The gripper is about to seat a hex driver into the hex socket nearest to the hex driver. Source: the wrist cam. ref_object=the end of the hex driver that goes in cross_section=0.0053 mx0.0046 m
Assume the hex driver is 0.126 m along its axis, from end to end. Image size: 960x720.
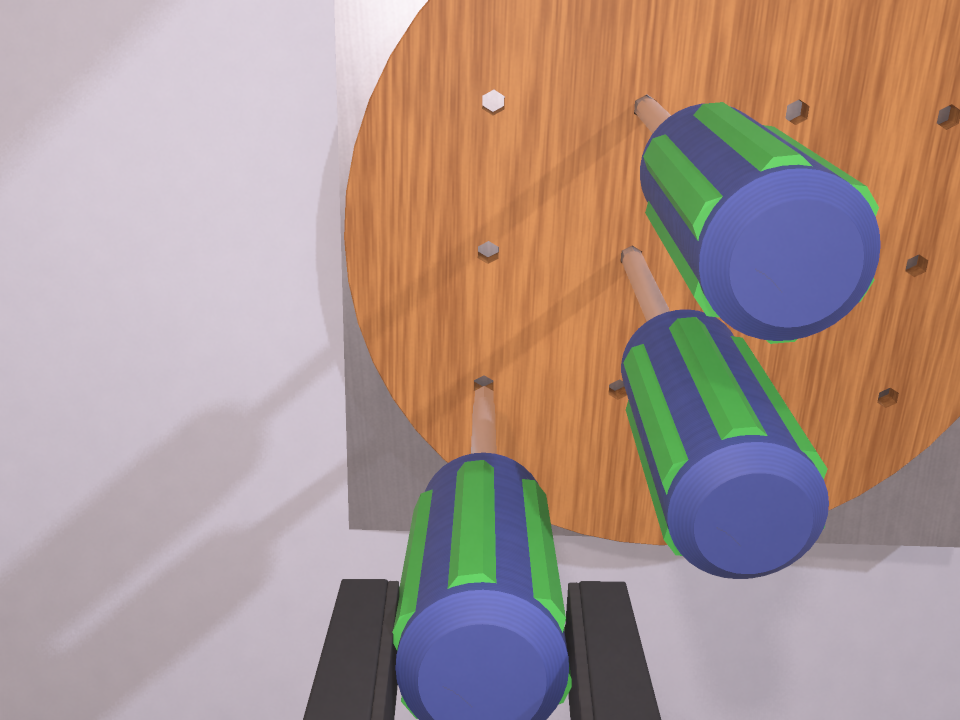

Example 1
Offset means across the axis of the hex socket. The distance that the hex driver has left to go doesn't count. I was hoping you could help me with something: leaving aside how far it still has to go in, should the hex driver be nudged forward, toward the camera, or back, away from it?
back
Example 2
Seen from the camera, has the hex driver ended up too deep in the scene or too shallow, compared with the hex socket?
Too shallow
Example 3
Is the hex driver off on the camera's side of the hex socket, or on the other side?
the camera's side
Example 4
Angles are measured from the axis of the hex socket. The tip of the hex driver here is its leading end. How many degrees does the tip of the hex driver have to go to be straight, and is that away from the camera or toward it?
9°, toward the camera
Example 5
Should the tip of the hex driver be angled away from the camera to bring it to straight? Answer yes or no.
no
